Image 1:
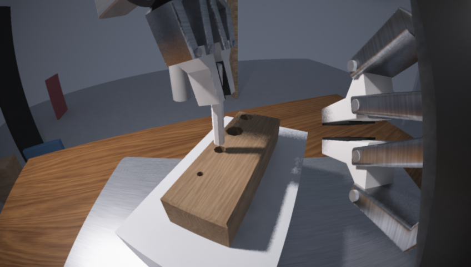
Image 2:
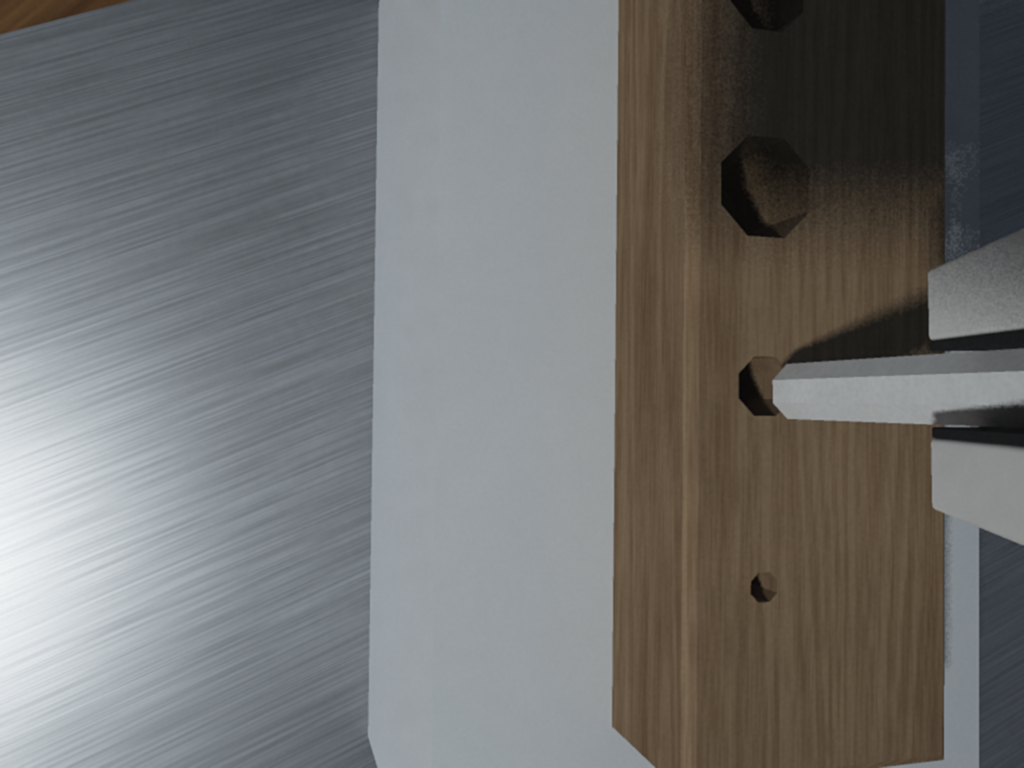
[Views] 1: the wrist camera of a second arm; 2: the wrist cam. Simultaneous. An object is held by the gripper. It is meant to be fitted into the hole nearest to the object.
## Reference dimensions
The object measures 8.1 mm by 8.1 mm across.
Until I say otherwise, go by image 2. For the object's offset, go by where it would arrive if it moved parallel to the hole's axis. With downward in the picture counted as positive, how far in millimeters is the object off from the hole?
+0.9 mm
